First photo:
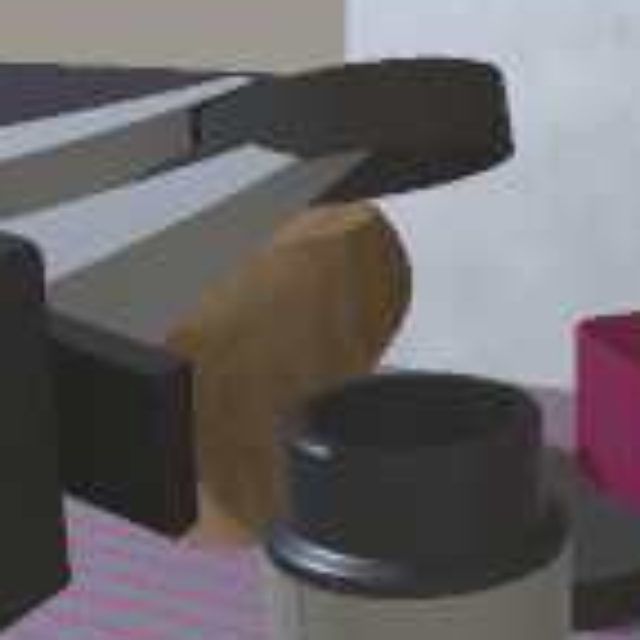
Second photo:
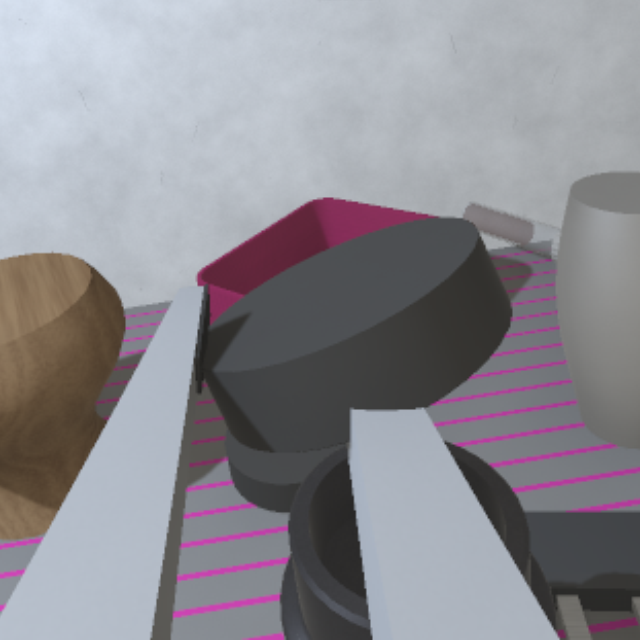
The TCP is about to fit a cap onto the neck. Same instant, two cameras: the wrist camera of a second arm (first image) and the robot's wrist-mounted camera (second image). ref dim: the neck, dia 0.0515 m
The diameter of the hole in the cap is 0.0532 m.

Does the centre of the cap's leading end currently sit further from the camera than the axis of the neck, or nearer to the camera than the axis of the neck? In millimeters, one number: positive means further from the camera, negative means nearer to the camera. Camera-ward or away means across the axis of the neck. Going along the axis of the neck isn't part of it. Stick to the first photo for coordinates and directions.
-2

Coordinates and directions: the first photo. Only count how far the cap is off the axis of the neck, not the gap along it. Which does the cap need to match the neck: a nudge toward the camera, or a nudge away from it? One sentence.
It needs a nudge away from the camera.

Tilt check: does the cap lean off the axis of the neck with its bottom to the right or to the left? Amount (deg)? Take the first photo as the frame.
right, 6°

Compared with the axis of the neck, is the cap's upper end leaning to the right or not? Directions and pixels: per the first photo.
no
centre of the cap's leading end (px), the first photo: (362, 176)
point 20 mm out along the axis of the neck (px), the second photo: (396, 441)
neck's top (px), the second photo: (403, 515)
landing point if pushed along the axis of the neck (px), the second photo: (386, 541)
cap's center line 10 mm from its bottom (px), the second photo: (342, 307)

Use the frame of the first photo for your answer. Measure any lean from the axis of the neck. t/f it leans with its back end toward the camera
false
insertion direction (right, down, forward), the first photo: [-0.01, 0.96, 0.29]
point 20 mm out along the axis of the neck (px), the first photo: (406, 311)
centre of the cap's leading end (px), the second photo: (364, 354)
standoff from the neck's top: 47 mm
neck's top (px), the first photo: (410, 411)
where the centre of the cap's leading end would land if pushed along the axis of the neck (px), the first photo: (372, 416)

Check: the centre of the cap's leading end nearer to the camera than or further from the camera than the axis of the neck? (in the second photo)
nearer

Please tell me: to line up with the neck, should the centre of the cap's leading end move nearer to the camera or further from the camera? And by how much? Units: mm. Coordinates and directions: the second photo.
further, 6 mm
